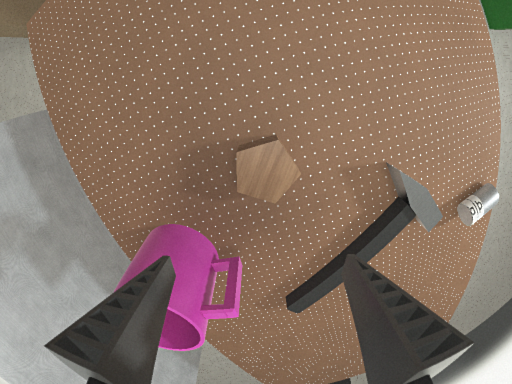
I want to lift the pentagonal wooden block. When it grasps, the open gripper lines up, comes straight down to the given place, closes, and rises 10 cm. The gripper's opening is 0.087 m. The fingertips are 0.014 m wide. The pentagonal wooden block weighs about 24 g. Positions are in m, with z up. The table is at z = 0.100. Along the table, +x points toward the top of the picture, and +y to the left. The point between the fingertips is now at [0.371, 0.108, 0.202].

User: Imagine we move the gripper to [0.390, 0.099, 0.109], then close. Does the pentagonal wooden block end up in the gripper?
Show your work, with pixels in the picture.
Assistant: Open fingertips: [216, 169] and [321, 168]
Their height above the table: 0.009 m
Way in: clear.
The fingers overlap it by 0.013 m from their tips.
Width at the pads: 0.049 m
Once gripped, the pads press on it head-on.
Weight: about 24 g
Center of mass: [265, 168], 0.001 m horizontally from the middle of where it's gripped
The pads can hold that.
Answer: Yes

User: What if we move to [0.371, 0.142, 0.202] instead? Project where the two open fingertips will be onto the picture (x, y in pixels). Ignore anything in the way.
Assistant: [118, 259] and [277, 268]

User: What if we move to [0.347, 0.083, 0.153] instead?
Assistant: [232, 244] and [347, 240]

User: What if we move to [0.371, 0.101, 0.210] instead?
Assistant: [183, 278] and [362, 273]

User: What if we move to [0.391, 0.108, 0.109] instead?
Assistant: [205, 168] and [310, 166]
